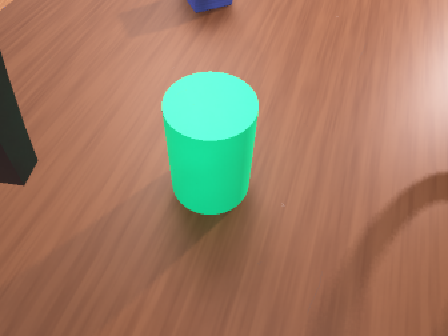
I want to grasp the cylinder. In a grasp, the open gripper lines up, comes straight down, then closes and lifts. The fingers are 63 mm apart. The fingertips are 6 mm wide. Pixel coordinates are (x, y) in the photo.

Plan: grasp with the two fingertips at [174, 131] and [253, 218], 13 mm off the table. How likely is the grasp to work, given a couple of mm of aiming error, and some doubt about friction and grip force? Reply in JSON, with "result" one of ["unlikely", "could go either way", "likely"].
{"result": "likely"}
